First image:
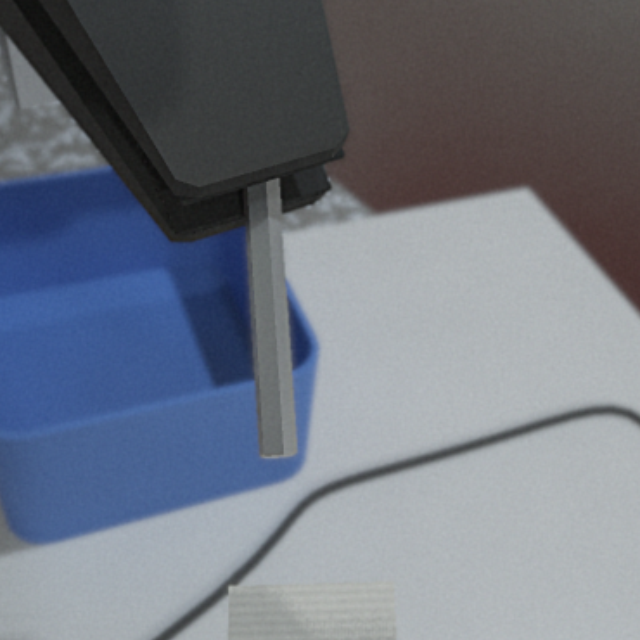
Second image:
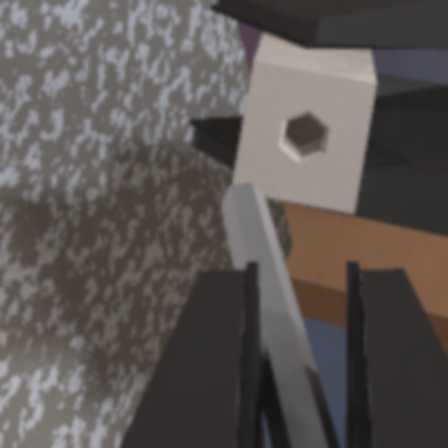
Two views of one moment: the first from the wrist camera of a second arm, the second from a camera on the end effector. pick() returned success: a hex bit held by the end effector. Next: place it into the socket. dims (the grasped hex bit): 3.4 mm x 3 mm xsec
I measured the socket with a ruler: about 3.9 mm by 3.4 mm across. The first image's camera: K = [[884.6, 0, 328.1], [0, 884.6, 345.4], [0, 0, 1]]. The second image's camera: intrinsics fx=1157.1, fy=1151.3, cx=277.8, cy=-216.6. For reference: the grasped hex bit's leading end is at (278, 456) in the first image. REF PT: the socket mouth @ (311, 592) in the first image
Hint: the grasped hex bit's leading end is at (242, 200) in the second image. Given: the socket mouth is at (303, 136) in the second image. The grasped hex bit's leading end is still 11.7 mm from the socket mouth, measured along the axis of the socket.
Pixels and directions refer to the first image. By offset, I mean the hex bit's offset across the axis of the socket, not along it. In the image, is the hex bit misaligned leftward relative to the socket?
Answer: Yes
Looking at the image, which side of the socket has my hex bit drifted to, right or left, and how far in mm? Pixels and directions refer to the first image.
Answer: Left, 2 mm
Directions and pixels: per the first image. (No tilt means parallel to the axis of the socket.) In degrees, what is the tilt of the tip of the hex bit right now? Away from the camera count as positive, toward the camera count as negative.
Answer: +11°
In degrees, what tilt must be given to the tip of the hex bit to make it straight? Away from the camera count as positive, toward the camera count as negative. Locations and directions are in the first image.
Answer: -11°
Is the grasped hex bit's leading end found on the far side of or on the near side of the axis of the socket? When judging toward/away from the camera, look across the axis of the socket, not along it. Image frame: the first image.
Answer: far side
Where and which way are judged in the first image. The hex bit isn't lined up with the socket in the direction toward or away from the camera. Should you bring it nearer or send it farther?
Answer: Nearer
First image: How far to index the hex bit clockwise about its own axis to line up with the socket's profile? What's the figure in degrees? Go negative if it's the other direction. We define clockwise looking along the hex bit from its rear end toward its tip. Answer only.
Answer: -13
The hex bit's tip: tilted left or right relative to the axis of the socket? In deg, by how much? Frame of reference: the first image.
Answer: right, 3 degrees
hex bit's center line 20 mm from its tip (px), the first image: (263, 230)
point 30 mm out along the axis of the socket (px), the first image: (303, 240)
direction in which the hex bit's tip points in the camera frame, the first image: [0.08, 0.98, -0.20]
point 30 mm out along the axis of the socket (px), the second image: (292, 271)
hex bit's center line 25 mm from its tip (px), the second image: (289, 383)
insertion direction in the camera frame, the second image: [0.05, 0.03, 1.00]
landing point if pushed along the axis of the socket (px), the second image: (252, 156)
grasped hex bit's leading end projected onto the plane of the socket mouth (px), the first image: (279, 600)
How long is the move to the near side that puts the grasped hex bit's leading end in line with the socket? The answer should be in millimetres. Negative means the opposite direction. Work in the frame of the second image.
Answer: +2
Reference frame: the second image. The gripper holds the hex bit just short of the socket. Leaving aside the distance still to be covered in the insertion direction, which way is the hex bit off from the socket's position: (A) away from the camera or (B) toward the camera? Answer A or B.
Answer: A
